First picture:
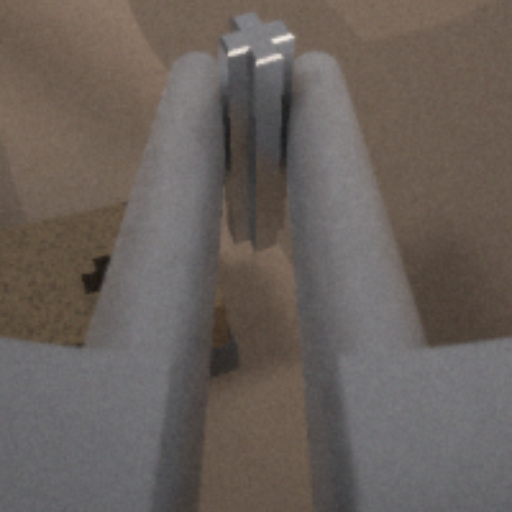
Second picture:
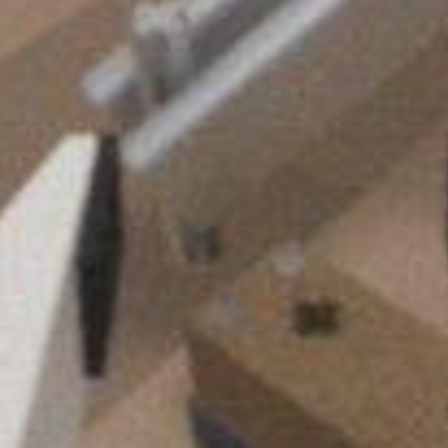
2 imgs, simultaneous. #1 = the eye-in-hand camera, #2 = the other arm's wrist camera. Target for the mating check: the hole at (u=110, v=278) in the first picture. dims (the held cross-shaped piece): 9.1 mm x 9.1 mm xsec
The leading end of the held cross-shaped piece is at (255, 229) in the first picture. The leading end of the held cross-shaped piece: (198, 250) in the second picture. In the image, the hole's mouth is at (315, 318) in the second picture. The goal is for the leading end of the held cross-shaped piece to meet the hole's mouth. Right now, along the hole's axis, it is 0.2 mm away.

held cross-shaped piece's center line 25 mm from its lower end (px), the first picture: (255, 150)
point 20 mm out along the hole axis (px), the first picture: (90, 221)
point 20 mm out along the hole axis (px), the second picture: (305, 231)
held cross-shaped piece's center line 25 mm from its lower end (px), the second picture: (178, 140)
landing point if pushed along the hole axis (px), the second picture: (198, 250)
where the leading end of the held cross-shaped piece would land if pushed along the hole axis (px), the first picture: (255, 229)
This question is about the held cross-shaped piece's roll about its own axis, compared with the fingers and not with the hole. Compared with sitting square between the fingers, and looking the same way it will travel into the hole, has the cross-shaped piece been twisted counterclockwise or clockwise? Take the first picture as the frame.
counterclockwise
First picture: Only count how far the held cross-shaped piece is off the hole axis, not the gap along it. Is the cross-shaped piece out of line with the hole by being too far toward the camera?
No
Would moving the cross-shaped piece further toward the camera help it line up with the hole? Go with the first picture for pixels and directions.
Yes
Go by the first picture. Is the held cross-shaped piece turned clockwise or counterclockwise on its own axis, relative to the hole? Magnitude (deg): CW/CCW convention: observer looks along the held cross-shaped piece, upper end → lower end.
0.7° counterclockwise
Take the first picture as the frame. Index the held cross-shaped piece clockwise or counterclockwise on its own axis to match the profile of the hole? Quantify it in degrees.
0.7° clockwise
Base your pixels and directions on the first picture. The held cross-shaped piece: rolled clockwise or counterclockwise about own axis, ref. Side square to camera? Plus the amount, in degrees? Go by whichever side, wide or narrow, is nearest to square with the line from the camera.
21.8° counterclockwise
